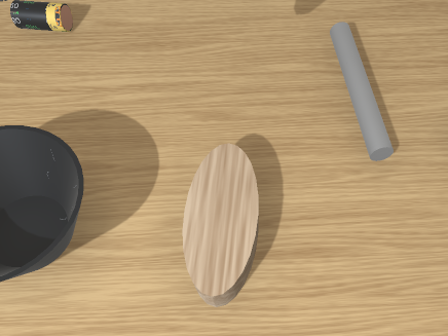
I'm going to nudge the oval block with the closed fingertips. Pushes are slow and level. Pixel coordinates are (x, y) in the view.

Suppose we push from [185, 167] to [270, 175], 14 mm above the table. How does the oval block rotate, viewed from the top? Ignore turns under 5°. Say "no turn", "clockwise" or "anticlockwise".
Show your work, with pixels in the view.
In the view, it goes mostly right.
The center of mass is at [222, 221].
The push's line passes above the center of mass.
Pushing right, above the center of mass, turns it clockwise.
Answer: clockwise
